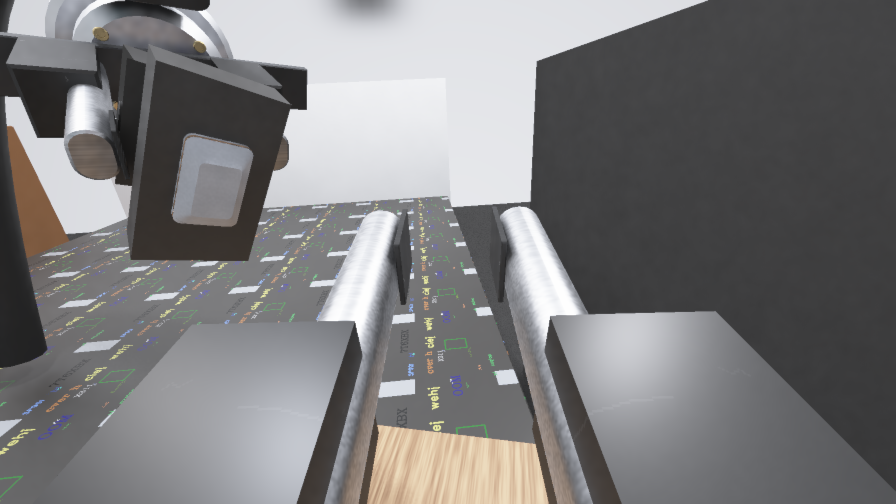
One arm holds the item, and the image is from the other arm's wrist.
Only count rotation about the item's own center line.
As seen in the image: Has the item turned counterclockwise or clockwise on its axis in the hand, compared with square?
Clockwise

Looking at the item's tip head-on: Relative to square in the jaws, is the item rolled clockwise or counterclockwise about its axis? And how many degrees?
15.8° clockwise
